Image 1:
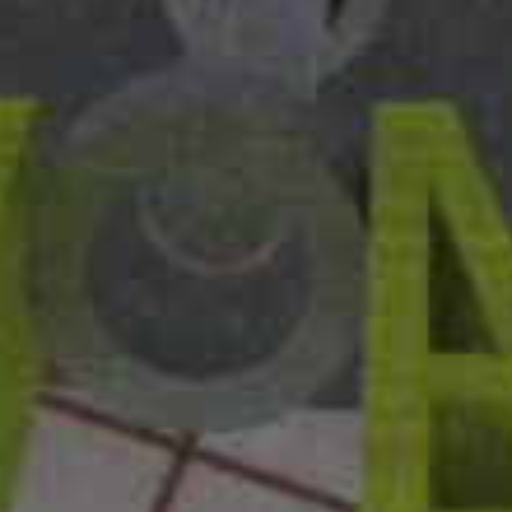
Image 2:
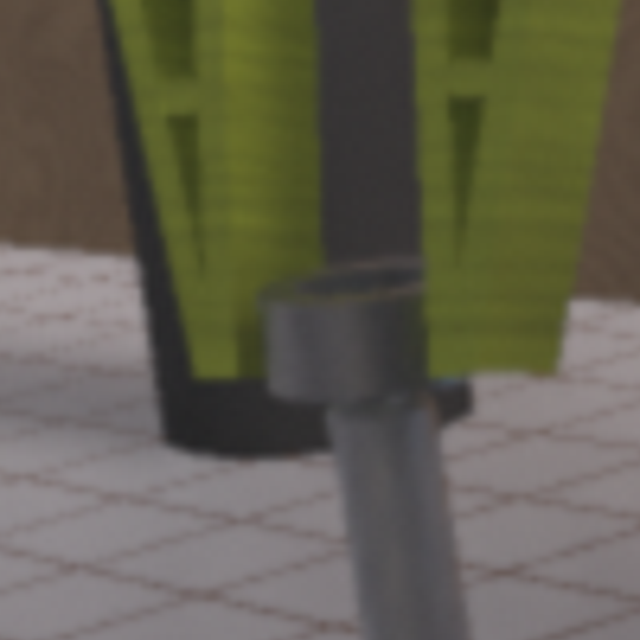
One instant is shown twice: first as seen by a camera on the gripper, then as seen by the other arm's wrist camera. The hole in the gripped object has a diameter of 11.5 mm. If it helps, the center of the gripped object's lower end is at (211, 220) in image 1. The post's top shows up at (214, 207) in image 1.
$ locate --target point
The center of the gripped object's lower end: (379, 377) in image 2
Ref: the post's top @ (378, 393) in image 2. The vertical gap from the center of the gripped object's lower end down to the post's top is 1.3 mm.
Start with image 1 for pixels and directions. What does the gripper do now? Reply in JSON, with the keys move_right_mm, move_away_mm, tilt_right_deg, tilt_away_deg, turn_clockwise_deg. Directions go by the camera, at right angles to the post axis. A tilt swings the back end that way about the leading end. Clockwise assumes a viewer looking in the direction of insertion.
{"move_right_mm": 0.0, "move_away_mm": -0.3, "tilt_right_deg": 0, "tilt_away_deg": 0, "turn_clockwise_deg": 0}

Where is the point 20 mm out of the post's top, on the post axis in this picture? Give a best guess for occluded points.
(176, 355)

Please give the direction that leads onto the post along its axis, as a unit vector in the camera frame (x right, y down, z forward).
[0.01, -0.37, 0.93]

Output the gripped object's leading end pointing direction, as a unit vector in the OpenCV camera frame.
[0.01, -0.37, 0.93]

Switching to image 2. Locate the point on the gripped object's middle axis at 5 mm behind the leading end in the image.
(369, 317)

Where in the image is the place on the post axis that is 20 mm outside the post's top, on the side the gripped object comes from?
(341, 152)

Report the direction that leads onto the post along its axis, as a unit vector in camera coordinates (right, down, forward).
[0.16, 0.99, 0.03]

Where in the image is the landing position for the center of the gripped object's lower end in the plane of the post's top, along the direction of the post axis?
(381, 393)

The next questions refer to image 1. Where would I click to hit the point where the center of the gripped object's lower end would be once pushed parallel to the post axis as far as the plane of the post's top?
(213, 212)

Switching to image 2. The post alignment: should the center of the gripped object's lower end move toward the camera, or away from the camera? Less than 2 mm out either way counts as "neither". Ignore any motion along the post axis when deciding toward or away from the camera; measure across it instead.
neither
